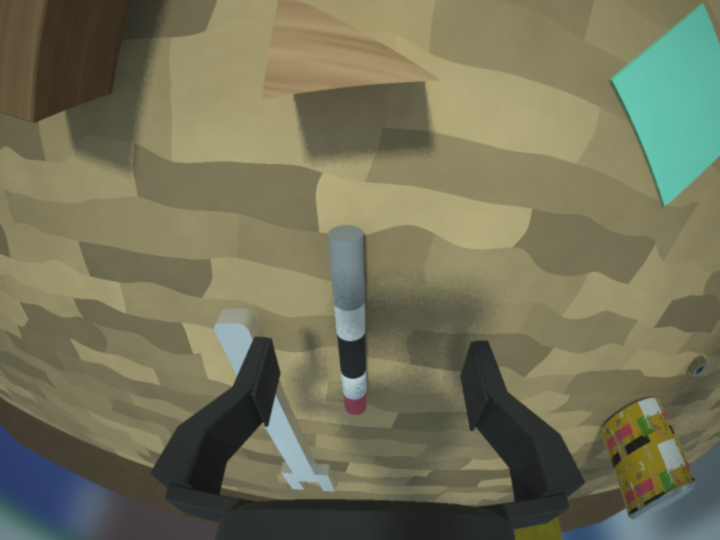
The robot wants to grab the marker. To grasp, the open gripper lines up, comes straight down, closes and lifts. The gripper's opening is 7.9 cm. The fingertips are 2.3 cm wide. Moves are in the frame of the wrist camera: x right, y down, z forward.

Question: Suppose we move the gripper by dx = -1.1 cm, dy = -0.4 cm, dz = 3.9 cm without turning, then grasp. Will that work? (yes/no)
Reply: no

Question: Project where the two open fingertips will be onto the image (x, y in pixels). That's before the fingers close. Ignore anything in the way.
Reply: [273, 331] and [424, 335]

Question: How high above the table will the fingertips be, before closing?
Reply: 2.1 cm

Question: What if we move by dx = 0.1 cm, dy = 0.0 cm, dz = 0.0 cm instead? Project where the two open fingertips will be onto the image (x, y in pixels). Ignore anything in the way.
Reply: [278, 356] and [466, 359]

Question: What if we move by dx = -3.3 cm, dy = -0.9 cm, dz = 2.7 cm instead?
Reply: [226, 324] and [382, 330]

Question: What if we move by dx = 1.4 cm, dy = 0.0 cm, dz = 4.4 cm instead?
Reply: [321, 337] and [467, 338]

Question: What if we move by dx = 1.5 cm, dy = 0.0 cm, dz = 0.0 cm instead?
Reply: [312, 357] and [498, 357]
